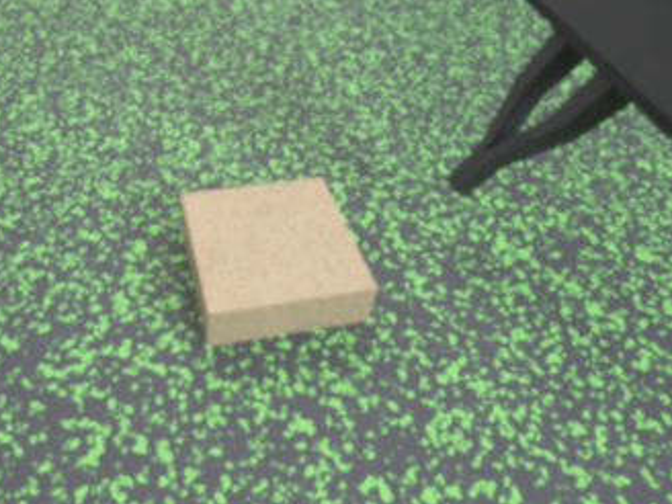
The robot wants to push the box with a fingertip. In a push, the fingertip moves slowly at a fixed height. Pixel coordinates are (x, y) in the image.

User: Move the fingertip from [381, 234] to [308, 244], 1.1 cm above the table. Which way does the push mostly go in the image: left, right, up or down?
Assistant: left

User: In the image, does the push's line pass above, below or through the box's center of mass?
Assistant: Through it

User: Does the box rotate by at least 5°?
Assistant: No
